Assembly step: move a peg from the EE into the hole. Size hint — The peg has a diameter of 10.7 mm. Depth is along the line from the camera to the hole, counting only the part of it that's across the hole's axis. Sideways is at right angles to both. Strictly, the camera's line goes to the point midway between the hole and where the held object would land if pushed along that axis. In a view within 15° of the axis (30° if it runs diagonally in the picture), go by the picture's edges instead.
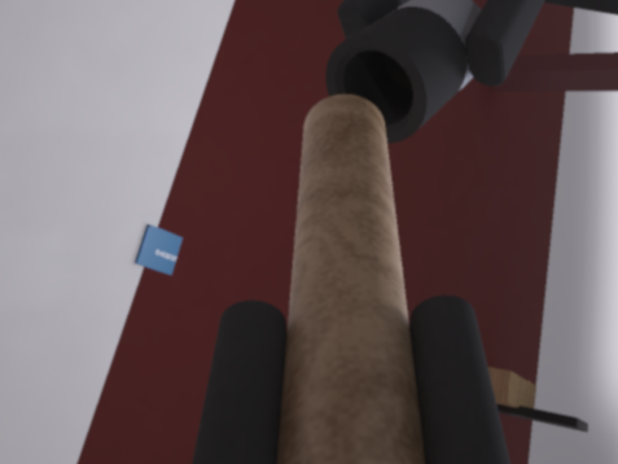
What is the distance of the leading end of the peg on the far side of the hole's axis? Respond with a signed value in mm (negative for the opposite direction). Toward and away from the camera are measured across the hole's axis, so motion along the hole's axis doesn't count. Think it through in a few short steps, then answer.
Leading end at [344, 129], hole at [374, 90]
Gap along the axis ≈ 7.9 mm
Pushed straight in, it lands at [374, 106]
Its miss has a component of 9.3 px farther from the camera
Scale that way ≈ 5.56 px/mm
Offset = 9.3 / 5.56 = 1.7 mm
=> 1.7
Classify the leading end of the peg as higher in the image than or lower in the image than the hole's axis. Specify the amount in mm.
lower, 1.7 mm
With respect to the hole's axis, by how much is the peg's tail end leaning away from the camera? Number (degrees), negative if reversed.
-22
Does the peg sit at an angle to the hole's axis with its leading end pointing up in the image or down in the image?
up
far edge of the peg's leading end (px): [320, 156]
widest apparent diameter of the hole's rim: 80 px
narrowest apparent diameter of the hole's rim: 63 px
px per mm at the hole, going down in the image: 7.2
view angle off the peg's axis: 32°
